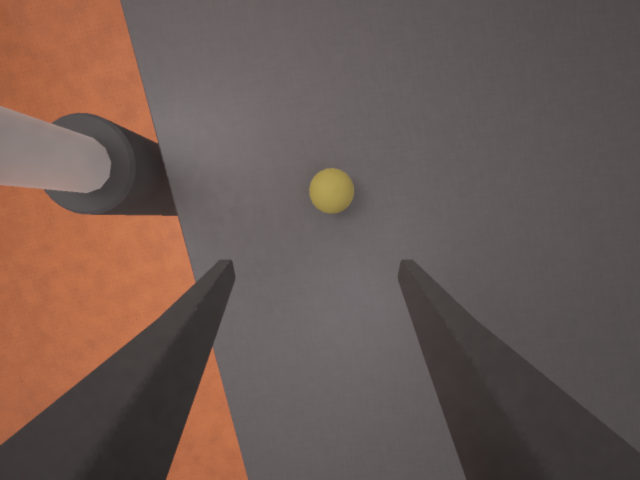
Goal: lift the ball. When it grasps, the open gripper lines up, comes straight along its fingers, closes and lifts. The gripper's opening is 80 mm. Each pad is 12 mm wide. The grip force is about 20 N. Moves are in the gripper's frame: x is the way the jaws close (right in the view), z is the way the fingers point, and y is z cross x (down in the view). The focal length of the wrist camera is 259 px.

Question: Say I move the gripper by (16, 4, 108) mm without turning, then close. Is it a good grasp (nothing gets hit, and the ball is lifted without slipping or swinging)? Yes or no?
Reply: No
